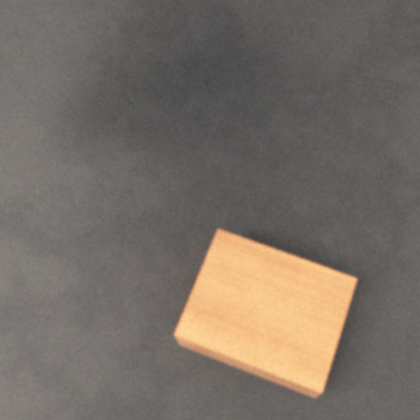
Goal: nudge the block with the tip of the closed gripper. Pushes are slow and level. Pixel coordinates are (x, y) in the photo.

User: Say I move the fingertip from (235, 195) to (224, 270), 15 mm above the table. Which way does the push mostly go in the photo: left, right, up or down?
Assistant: down

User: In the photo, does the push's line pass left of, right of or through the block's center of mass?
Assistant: Left of it

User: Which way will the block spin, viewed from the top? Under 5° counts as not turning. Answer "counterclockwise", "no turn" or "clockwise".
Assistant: counterclockwise
